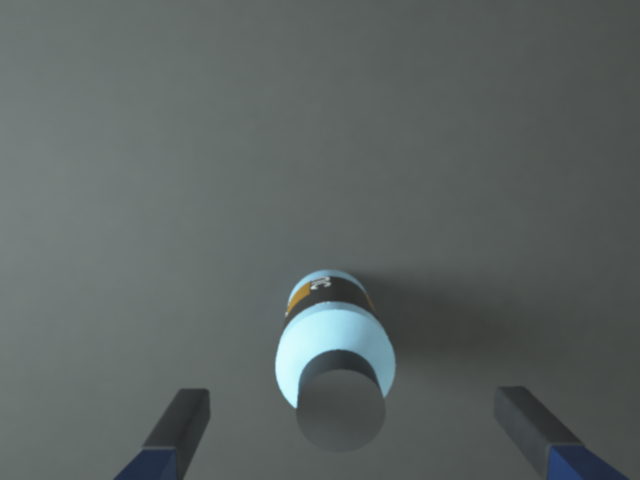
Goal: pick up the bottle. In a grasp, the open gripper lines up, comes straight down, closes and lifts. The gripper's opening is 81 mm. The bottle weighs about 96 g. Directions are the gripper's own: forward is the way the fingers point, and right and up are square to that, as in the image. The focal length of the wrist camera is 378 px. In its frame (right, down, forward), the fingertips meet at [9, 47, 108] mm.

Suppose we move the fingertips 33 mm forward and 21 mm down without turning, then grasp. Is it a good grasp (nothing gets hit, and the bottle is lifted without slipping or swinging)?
No
